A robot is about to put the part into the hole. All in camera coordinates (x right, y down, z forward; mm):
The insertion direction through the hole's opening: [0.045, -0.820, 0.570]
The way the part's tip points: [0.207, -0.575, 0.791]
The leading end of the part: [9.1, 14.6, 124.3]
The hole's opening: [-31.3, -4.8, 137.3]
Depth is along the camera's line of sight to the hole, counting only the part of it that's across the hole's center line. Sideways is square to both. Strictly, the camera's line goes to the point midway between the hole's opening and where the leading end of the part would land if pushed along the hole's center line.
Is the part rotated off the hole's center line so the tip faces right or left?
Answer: right
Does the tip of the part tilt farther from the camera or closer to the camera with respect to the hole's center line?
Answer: farther
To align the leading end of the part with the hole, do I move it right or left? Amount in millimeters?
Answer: left, 41.0 mm
